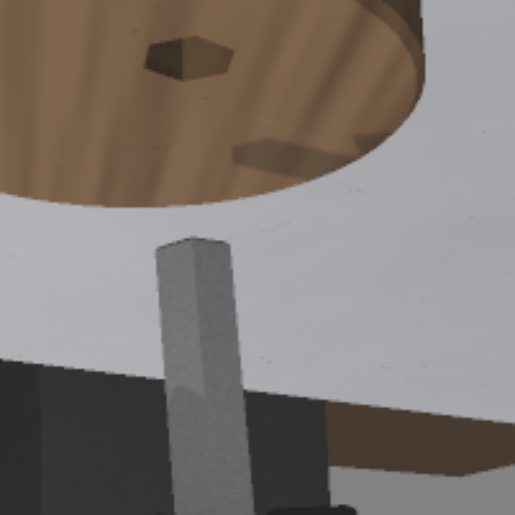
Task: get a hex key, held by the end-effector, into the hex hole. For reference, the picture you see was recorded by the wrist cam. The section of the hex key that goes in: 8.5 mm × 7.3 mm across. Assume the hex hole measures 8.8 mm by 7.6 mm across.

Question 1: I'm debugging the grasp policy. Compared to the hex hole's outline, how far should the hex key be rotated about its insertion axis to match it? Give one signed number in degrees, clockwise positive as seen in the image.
10°
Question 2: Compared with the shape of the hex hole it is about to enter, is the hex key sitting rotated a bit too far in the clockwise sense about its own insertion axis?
No
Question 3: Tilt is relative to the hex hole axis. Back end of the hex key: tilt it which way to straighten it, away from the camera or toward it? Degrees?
Away from the camera, 2°
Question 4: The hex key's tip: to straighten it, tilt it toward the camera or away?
Toward, by 2°.
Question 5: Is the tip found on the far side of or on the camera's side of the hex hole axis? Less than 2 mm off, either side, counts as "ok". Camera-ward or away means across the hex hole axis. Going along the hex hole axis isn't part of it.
far side
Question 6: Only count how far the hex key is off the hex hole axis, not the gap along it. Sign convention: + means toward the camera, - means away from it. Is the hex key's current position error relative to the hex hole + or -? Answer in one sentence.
The error is -.
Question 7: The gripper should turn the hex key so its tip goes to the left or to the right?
So the tip goes to the right.
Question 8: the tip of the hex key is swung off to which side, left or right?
left
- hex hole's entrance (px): (188, 59)
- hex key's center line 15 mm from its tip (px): (205, 396)
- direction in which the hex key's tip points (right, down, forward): [-0.10, -0.97, 0.23]
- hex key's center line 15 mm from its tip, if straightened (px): (198, 398)
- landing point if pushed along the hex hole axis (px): (189, 134)
